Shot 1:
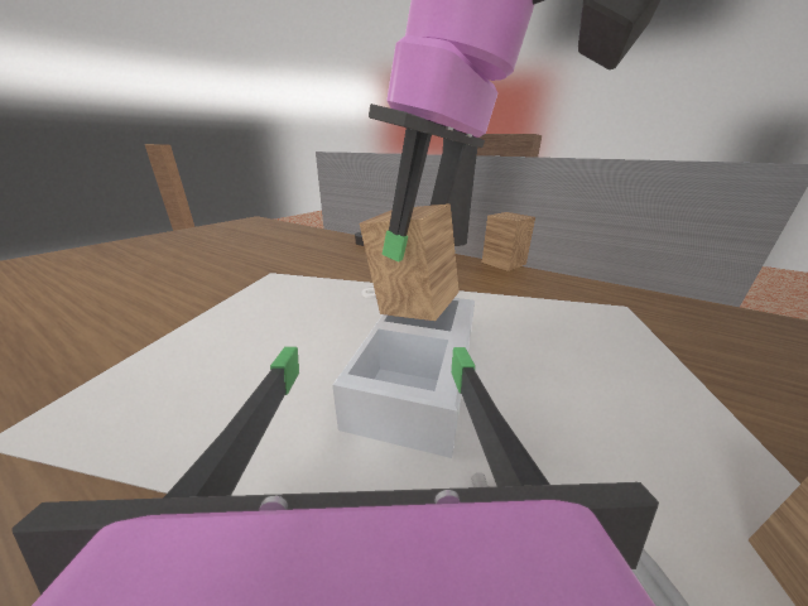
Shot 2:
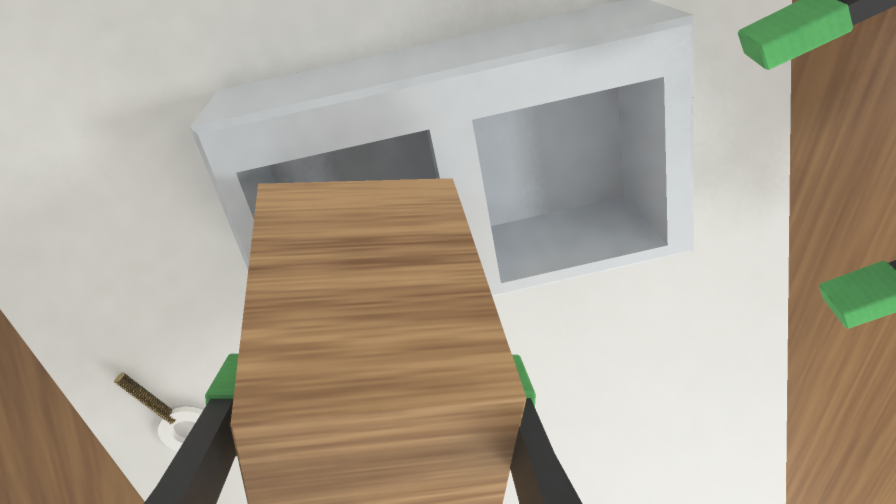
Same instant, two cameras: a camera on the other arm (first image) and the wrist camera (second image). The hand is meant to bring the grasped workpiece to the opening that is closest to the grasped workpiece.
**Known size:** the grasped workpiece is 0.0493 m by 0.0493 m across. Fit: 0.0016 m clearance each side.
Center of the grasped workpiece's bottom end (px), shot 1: [420, 303]
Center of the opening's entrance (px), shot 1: [423, 310]
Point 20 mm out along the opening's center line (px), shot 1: [424, 288]
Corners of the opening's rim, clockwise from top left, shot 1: [402, 293], [458, 300], [450, 331], [383, 321]
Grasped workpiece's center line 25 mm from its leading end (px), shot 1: [416, 275]
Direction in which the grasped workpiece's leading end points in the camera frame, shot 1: [0.16, 0.90, 0.42]
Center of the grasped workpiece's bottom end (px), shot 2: [359, 255]
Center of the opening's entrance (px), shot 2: [358, 236]
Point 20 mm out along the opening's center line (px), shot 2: [357, 271]
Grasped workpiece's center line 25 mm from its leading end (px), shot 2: [365, 317]
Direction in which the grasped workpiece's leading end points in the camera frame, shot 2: [-0.17, -0.61, 0.77]
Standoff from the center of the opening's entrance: 6.0 mm
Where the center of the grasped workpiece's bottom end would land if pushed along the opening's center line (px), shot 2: [359, 245]
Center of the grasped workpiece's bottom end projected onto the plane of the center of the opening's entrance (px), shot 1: [420, 309]
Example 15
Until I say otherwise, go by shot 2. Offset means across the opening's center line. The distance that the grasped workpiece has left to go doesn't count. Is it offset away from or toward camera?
Away
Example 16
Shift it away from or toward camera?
Toward
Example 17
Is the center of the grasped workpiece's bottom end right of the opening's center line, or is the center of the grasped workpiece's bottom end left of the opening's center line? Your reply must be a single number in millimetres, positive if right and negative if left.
0.4
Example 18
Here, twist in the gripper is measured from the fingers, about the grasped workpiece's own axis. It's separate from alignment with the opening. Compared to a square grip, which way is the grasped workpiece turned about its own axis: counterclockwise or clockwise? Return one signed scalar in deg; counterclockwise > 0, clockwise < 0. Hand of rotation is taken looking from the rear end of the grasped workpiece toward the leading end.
-0.5
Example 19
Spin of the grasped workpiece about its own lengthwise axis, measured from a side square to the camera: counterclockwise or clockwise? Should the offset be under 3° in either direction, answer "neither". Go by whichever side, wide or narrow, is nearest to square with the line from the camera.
Clockwise
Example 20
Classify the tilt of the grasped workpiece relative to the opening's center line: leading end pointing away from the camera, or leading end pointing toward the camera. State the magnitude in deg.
9.4° toward
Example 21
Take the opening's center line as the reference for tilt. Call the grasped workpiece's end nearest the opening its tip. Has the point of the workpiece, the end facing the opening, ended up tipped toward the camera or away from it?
Toward the camera
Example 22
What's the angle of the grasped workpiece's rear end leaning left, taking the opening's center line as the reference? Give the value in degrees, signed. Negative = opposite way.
-3.8
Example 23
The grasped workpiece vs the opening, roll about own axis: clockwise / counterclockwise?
Clockwise
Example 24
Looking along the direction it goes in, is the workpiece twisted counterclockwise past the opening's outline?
No.
